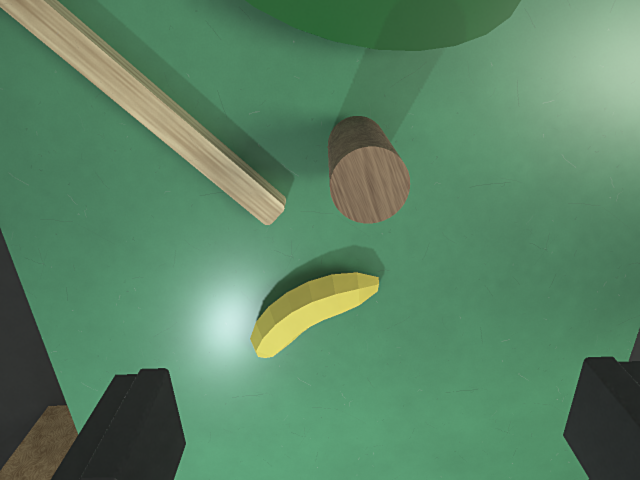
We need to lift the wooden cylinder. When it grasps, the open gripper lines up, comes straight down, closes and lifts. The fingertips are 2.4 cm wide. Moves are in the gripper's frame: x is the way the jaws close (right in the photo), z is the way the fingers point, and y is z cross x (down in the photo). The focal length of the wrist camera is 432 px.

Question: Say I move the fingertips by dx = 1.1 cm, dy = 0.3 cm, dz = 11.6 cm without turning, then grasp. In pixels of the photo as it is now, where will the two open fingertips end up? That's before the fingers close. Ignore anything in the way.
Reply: [272, 232] and [471, 226]

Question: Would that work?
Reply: No.
